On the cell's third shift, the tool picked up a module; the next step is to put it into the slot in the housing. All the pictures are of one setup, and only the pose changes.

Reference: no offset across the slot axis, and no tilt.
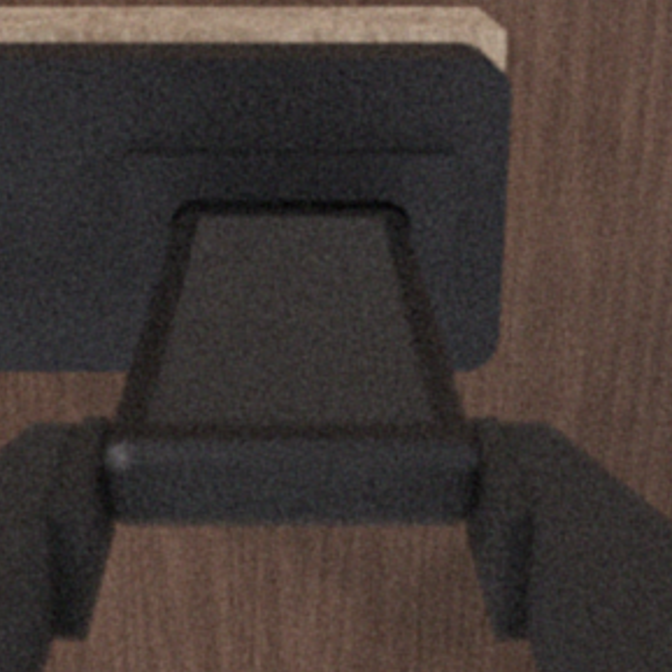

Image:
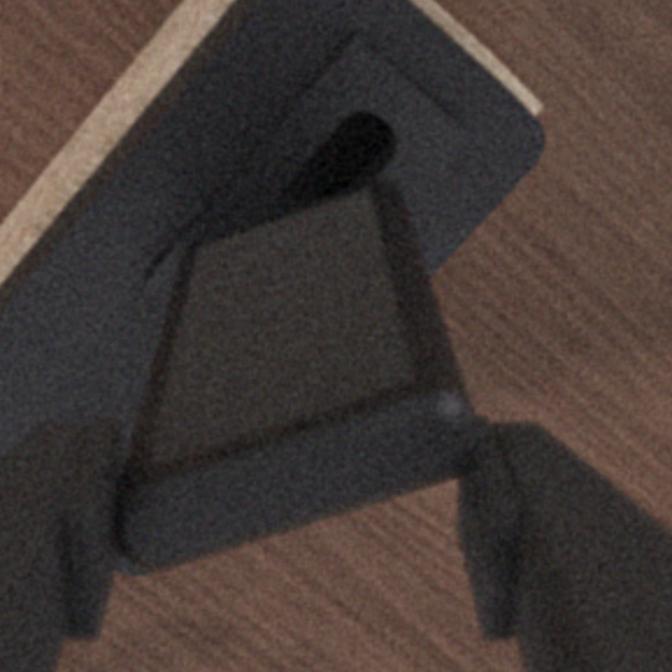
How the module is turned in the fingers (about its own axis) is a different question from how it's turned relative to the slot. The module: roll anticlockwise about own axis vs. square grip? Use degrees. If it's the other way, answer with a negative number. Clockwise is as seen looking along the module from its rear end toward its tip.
19.5
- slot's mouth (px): [305, 210]
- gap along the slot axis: 5.3 mm

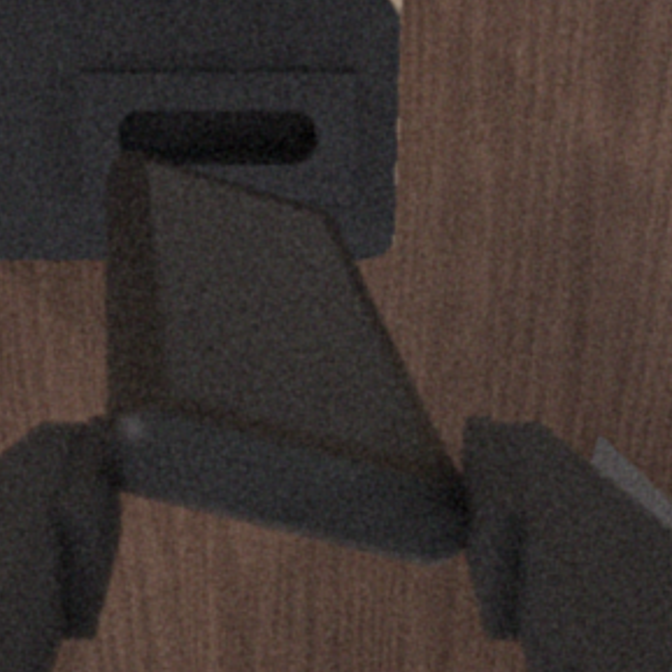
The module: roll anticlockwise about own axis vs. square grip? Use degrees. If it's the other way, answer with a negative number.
-19.4
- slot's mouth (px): [217, 137]
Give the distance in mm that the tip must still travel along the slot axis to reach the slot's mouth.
Hard to tell when looking along the axis: about 42 to 66 mm. A side view would settle it.

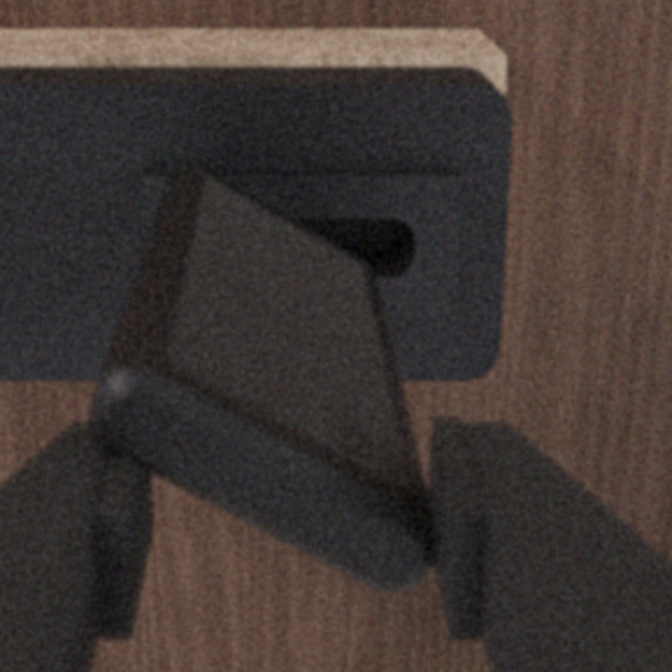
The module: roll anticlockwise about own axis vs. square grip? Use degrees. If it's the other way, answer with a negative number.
-30.6
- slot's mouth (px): [301, 248]
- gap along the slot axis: 10.5 mm

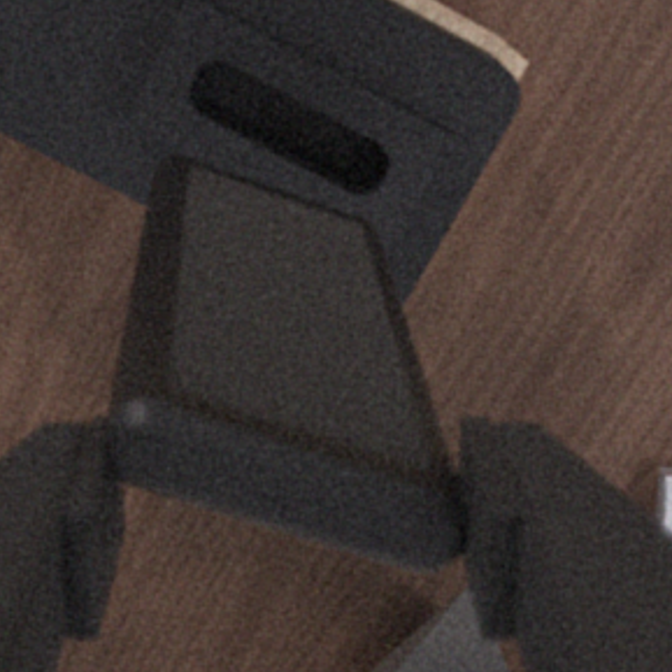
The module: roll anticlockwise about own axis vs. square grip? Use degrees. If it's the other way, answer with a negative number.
-20.5
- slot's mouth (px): [290, 129]
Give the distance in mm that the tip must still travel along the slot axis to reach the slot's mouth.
Hard to tell when looking along the axis: about 24 to 46 mm. A side view would settle it.

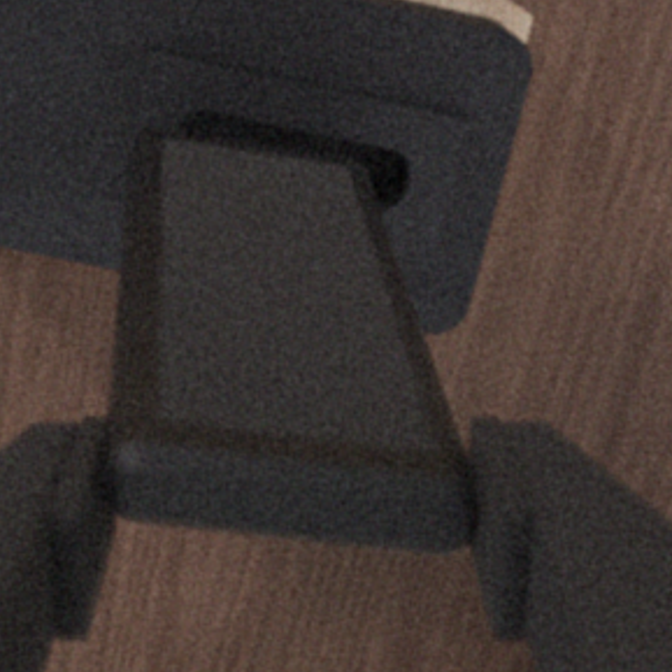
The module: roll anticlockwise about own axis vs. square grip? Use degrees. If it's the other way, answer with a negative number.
-10.7
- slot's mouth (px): [293, 160]
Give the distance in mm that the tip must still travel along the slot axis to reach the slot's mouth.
Hard to tell when looking along the axis: about 6 to 26 mm. A side view would settle it.
